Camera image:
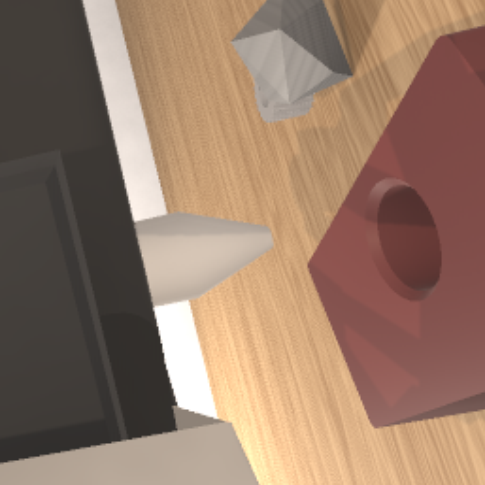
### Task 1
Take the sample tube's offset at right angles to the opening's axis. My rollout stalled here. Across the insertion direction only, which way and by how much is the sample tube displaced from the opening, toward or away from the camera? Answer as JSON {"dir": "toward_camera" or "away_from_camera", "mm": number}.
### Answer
{"dir": "away_from_camera", "mm": 1.5}
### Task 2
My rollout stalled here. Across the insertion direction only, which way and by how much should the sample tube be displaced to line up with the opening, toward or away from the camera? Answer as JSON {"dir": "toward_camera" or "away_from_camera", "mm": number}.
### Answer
{"dir": "toward_camera", "mm": 1.5}
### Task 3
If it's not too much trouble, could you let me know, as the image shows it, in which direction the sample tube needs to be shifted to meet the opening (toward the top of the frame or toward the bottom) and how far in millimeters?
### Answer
Toward the bottom of the frame, 6.8 mm
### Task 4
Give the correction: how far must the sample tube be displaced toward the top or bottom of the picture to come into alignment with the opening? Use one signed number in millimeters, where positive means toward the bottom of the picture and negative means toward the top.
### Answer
+6.8 mm
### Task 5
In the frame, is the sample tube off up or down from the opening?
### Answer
up
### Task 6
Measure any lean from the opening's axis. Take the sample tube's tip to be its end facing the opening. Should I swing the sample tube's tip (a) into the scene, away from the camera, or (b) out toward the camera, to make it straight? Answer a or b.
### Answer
a
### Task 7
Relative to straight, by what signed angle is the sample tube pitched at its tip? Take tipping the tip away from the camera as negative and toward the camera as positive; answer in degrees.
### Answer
+3°
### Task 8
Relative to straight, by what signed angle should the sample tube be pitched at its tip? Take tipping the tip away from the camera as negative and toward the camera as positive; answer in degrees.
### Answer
-3°
